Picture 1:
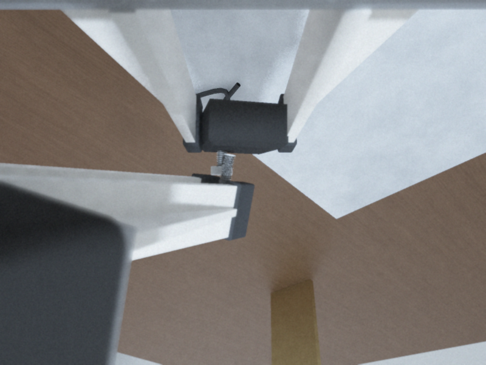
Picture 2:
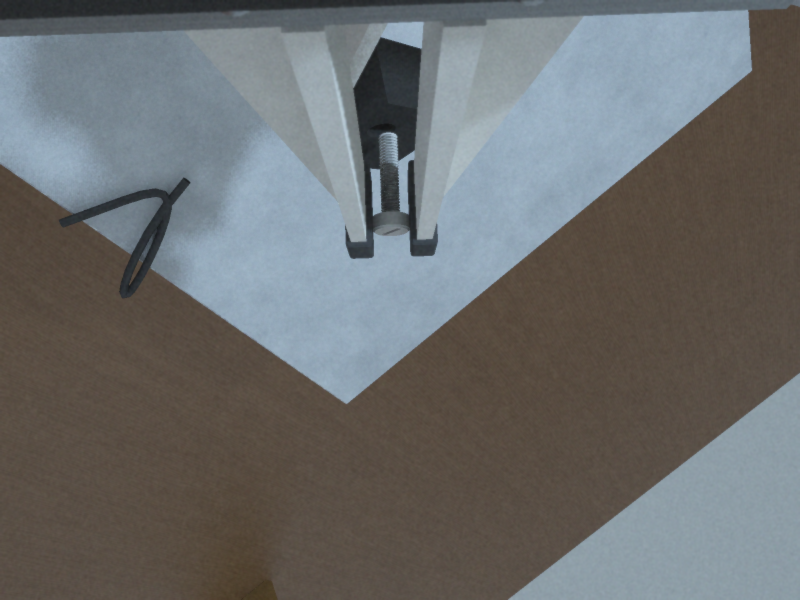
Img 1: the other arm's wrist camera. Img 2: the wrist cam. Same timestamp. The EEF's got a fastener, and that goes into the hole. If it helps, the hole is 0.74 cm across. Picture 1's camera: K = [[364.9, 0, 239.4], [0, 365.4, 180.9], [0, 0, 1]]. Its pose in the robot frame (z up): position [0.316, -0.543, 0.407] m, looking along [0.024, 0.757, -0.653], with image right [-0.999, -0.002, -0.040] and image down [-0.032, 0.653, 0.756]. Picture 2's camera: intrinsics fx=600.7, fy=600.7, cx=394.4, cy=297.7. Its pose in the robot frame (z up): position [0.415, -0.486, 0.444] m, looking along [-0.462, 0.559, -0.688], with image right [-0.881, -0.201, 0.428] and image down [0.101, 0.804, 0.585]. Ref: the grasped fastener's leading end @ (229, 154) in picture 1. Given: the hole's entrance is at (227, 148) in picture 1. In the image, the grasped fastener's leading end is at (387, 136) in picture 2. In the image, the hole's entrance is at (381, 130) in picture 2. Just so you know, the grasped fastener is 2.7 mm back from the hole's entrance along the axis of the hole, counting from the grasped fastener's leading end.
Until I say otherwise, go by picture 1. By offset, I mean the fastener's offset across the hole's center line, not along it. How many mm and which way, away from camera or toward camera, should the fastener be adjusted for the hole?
1.5 mm away from the camera.

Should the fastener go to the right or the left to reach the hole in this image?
The left

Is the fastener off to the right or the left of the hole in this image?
The right

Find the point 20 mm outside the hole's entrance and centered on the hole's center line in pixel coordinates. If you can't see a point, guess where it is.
(226, 190)

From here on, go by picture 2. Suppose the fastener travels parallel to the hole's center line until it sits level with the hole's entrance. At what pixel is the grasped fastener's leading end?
(386, 128)

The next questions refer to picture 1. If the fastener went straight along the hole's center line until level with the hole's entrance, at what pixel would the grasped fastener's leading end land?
(229, 148)

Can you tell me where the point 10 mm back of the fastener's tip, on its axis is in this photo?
(226, 175)

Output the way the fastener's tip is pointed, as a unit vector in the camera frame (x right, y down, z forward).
[0.18, -0.98, -0.06]

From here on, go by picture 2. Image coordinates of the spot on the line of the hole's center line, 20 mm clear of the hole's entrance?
(393, 190)

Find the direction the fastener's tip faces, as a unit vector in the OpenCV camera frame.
[-0.04, -0.99, 0.17]

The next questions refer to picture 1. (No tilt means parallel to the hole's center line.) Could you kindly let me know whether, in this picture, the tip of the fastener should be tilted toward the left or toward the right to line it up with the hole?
The tip should be tilted toward the left.

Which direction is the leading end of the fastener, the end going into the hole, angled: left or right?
right

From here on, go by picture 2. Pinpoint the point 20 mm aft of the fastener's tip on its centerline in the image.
(390, 197)

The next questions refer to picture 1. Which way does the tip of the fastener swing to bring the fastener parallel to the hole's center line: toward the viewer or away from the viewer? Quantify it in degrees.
4° away

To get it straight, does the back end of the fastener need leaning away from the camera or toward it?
Toward the camera
